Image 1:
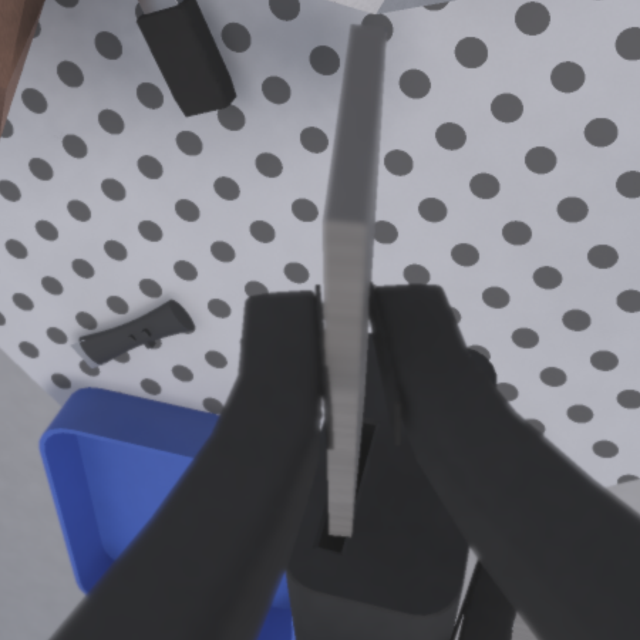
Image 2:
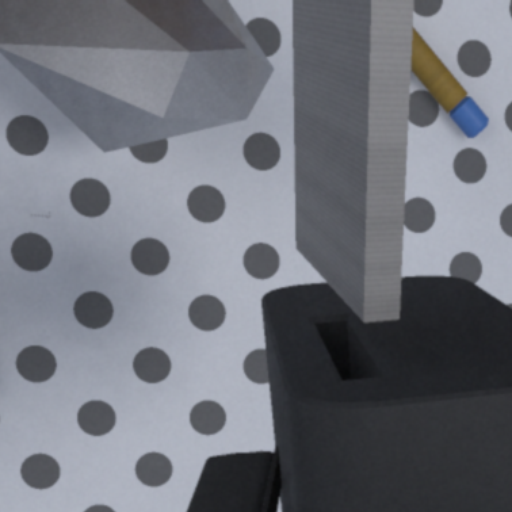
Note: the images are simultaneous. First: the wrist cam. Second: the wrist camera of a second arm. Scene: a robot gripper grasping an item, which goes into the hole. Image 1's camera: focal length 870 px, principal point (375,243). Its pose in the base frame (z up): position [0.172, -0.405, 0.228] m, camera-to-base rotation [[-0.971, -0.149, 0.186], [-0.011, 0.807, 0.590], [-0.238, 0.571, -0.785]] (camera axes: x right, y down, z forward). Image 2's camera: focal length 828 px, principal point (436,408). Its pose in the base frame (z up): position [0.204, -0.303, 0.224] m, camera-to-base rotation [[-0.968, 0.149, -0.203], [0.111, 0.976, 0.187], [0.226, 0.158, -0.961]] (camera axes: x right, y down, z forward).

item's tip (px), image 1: (347,463)
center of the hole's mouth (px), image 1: (348,481)
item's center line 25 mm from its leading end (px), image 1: (349,391)
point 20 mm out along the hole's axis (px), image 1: (347,411)
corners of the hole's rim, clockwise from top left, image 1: (354,418), (376,423), (341,551), (317,545)
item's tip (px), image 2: (342,281)
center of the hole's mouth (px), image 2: (345,342)
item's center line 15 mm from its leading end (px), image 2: (344,114)
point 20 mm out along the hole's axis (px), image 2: (331,124)
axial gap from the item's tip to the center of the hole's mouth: 6.0 mm
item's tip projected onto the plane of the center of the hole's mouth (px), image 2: (345,343)
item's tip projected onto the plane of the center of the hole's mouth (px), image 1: (348,482)
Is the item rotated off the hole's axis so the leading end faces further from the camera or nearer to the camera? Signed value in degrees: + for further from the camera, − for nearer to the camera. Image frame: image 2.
7
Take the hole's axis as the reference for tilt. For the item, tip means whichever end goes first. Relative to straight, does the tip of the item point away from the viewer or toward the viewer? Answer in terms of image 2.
away
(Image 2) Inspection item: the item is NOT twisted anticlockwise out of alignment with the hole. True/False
False
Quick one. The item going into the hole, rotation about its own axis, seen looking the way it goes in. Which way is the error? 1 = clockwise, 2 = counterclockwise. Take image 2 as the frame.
2
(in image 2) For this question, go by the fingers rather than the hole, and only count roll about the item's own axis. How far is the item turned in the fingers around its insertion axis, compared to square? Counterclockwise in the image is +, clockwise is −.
-10°
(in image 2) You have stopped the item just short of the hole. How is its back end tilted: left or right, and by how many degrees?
Right, 4°
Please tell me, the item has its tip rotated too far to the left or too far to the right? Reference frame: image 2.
Too far to the left.
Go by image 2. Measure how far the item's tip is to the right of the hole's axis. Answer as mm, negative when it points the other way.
0.0
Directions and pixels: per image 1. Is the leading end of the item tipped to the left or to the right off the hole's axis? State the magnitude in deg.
1° left
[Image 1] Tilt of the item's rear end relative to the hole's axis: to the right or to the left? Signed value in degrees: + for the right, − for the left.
1
